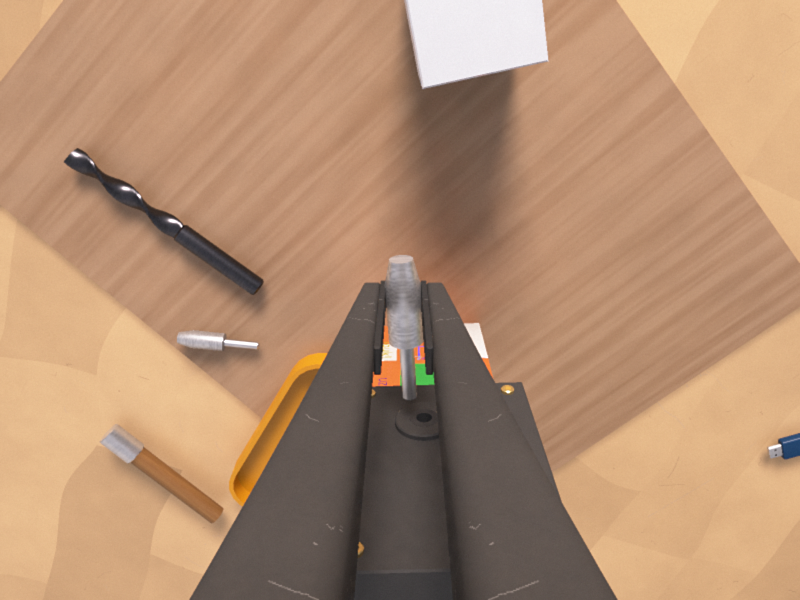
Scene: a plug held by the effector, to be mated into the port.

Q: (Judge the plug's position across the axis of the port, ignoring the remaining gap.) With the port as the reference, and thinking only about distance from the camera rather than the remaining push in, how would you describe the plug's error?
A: Closer to the camera than the target
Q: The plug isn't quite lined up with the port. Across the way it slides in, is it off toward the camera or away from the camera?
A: toward
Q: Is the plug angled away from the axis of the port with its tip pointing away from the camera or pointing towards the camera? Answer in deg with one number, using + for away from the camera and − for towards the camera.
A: 0
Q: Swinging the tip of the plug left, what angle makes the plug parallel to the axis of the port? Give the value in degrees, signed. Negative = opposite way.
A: 1
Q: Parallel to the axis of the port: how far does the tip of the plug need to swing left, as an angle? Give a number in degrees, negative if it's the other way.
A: 1
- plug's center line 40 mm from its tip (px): (401, 263)
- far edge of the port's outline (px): (423, 412)
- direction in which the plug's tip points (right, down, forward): [0.06, 0.91, 0.41]
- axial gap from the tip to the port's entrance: 8 mm
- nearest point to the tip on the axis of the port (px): (423, 394)
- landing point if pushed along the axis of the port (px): (410, 420)
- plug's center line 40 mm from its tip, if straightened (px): (405, 263)
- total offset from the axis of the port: 4 mm
